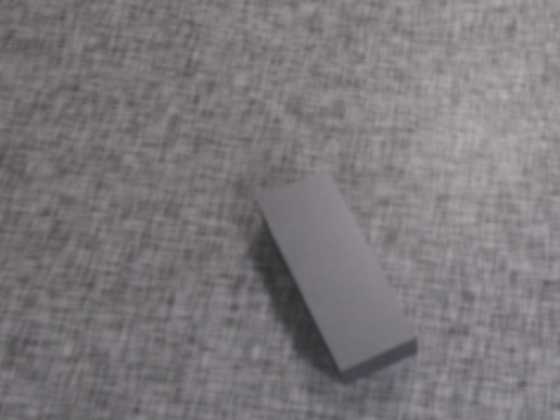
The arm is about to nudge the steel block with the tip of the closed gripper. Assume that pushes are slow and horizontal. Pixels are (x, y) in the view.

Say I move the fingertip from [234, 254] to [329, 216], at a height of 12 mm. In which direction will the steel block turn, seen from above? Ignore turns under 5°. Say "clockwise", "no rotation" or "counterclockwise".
clockwise
